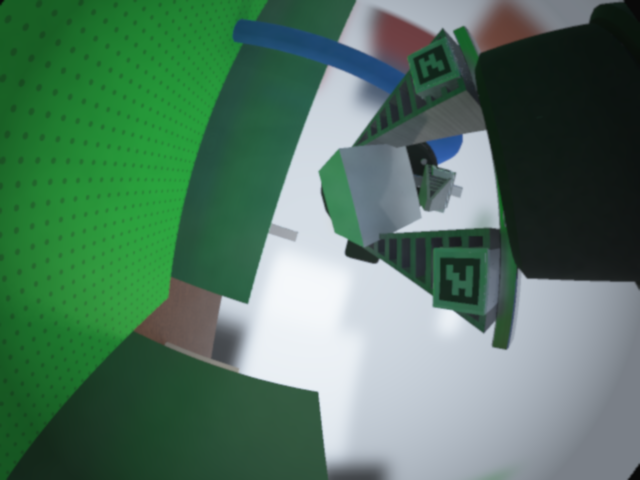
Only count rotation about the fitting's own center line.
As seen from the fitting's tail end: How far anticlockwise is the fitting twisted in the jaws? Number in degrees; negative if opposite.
18

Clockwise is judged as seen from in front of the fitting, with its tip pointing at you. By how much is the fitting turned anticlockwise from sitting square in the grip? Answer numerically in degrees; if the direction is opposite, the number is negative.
-18

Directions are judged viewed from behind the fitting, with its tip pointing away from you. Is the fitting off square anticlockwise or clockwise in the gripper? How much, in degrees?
anticlockwise, 18 degrees

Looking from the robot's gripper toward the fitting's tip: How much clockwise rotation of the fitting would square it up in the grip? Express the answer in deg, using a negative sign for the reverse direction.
18
